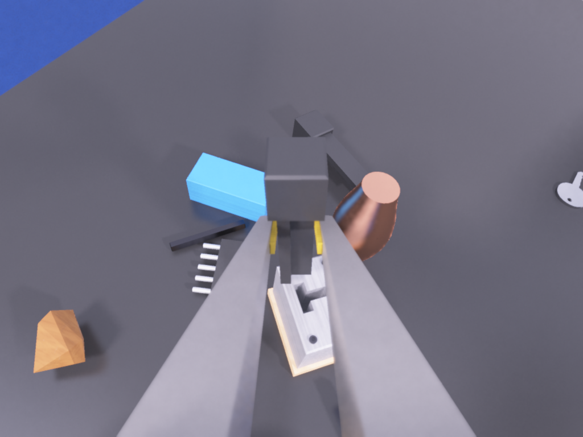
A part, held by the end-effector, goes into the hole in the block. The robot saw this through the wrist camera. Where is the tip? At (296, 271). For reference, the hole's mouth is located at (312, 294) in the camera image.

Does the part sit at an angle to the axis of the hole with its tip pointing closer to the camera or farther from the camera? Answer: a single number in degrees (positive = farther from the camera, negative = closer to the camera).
-4
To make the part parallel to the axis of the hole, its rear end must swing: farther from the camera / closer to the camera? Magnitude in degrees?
4 deg closer
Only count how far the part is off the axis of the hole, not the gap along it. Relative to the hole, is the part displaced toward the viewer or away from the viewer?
Away from the viewer
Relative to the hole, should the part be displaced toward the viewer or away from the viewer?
Toward the viewer
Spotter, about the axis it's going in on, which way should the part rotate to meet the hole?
Counterclockwise
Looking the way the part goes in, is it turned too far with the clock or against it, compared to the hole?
With it
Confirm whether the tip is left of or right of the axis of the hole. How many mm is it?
12.6 mm left
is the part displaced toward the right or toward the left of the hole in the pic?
toward the left
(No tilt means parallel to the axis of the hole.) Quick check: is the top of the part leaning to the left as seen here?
Yes.
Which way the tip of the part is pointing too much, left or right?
It points too much to the right.
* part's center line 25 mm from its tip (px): (296, 244)
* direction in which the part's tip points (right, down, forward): [0.01, 0.62, 0.78]
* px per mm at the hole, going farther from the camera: 1.7
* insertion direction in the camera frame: [-0.10, 0.53, 0.84]
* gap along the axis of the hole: 8.0 mm
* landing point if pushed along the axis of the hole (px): (294, 277)
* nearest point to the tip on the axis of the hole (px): (315, 289)
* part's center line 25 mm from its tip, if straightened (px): (302, 249)
